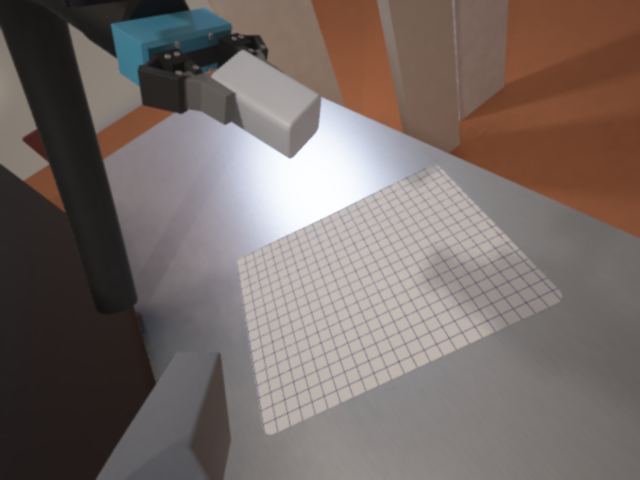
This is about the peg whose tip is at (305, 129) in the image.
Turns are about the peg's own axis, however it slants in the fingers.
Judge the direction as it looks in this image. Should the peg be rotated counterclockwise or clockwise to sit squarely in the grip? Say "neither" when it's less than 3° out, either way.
Clockwise
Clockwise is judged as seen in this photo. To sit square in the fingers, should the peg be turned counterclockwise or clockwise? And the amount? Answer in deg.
19° clockwise
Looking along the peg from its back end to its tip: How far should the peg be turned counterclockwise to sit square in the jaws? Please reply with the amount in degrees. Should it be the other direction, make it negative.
19
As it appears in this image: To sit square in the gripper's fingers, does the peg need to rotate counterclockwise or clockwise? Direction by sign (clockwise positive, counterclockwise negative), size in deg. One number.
19
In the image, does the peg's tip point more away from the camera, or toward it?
Toward
